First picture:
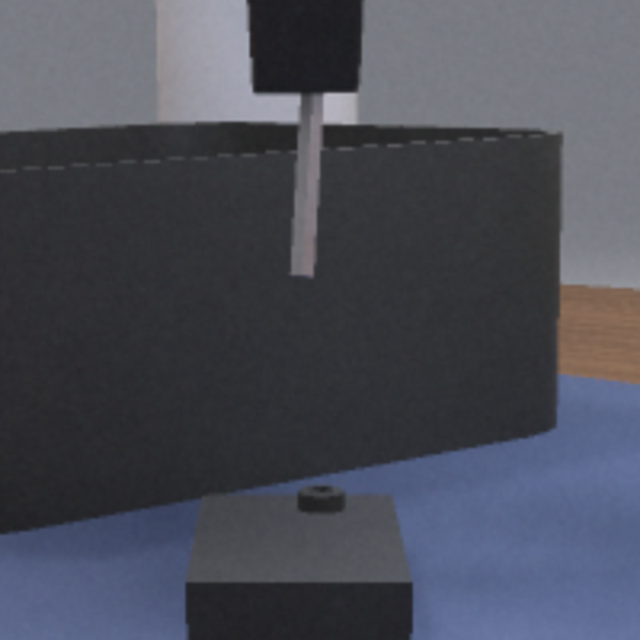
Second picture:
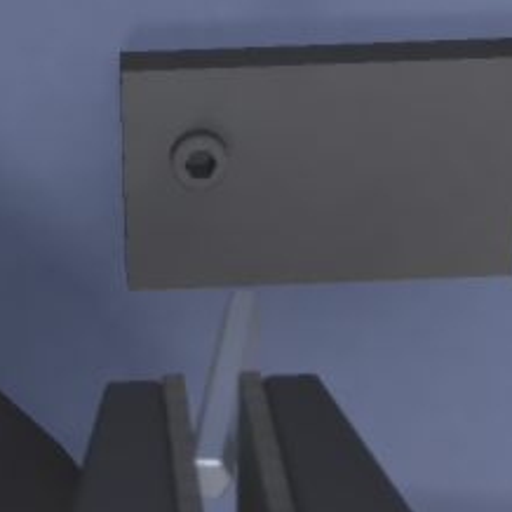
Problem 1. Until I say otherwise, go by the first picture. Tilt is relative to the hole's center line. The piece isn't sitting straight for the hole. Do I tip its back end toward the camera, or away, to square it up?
Toward
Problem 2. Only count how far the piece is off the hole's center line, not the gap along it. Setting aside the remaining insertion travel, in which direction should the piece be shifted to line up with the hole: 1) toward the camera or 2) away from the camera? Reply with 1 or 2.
2
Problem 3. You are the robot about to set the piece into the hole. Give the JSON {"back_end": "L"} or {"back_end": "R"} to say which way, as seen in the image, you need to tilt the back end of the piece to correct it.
{"back_end": "L"}
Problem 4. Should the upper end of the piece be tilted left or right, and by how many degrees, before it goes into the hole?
Left, 4 degrees
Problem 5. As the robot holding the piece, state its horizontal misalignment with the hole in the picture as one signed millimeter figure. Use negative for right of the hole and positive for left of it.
+2.8 mm
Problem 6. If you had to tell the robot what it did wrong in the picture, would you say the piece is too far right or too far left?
I'd say it's too far left.
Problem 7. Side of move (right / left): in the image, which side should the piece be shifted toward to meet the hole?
Right
